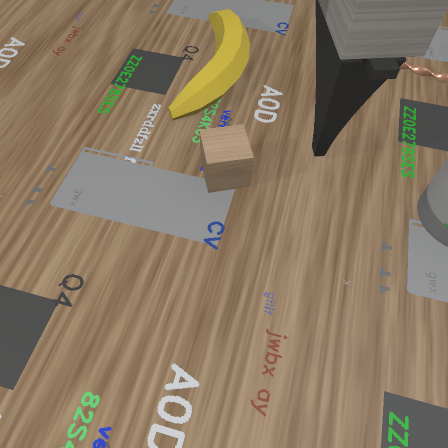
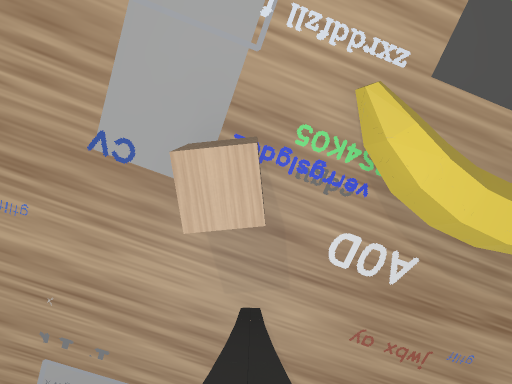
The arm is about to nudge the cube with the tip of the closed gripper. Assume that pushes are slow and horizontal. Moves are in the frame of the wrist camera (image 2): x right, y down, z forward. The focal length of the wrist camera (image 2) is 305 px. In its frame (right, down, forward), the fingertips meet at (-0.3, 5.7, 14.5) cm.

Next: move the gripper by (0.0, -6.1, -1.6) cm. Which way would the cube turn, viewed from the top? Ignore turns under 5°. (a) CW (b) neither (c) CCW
c

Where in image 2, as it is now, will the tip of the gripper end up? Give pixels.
(250, 183)

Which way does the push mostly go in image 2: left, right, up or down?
up
